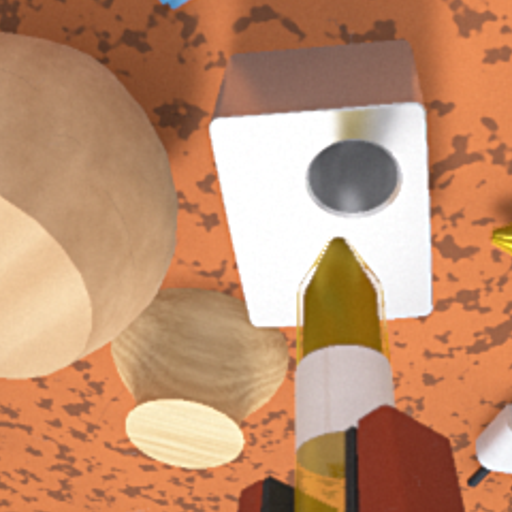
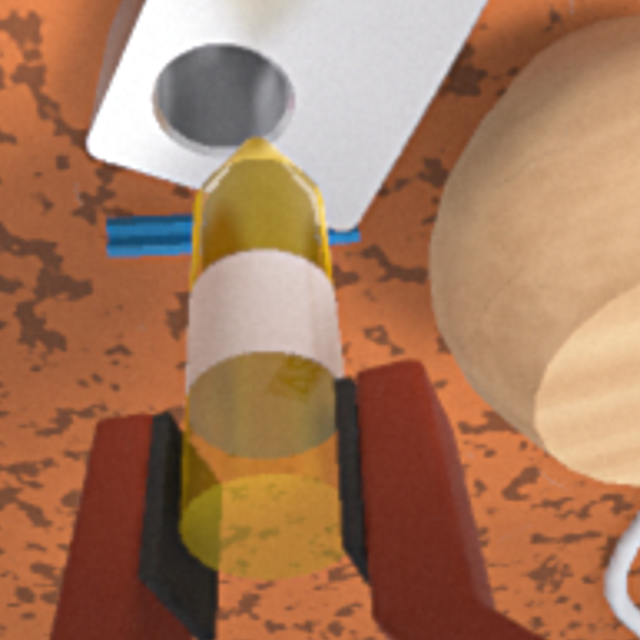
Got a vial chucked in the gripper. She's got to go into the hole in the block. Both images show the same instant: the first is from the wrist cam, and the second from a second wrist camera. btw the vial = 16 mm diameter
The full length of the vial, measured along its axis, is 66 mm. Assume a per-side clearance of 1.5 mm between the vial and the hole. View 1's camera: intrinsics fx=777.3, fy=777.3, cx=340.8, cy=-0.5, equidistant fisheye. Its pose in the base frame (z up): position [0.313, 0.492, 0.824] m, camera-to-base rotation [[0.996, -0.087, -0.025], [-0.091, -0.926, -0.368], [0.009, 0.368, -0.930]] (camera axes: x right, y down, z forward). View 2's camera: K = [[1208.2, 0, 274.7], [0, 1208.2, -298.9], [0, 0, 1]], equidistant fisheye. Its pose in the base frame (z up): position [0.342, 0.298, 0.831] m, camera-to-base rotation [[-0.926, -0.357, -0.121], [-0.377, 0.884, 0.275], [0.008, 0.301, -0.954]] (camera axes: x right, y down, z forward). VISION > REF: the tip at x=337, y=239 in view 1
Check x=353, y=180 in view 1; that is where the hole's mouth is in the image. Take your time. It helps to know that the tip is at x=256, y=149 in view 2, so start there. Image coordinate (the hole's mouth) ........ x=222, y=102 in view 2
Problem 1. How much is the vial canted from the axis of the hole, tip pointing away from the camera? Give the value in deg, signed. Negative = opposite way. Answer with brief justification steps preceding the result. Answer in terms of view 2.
Tip at x=256, y=149
50 mm back along its center line: x=266, y=412
If it were straight, that would be at x=255, y=443
The difference has a component of 29.5 px towards the camera
At about 5.83 px/mm, that's 29.5 / 5.83 = 5.1 mm
Its rear end leans asin(5.1 / 50) = 6° that way, so its tip points away from the camera
Answer: 6
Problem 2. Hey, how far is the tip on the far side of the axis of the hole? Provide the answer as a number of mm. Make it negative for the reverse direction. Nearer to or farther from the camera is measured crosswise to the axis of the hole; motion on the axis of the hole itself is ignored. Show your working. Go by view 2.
View 2: tip at x=256, y=149, hole at x=222, y=102
View 1: tip at x=337, y=239, hole at x=353, y=180
Let g be the gap along the axis, d the offset away from view 2's camera, and s the offset to the right in view 2
s ≈ 5.0 mm
In view 2 it looks 6.2 mm out along the axis: 0.6 g + 0.8 d - 0.02 s = 6.2
In view 1 it looks 11.7 mm out along the axis: 0.57 g - 0.75 d + 0.32 s = 11.7
Solving: g = 14.1 mm, d = -2.7 mm
Answer: -2.7
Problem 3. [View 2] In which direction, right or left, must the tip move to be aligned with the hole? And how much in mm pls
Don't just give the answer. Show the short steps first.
Tip at x=256, y=149, hole at x=222, y=102
Gap along the axis ≈ 14.1 mm
Pushed straight in, it lands at x=257, y=88
Its miss has a component of 34.6 px right
Scale that way ≈ 6.96 px/mm
Offset = 34.6 / 6.96 = 5.0 mm
Answer: Left, 5.0 mm
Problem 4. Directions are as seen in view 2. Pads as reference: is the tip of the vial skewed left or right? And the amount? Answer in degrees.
Left, 4°
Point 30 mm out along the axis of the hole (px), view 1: x=357, y=275
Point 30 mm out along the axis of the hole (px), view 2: x=215, y=241
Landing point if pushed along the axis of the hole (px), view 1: x=337, y=197
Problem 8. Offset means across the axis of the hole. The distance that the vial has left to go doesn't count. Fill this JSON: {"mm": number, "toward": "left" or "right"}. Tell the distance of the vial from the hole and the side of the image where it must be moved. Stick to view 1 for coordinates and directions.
{"mm": 3.5, "toward": "right"}
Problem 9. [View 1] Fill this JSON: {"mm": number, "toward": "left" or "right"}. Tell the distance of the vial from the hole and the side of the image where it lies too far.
{"mm": 3.5, "toward": "left"}
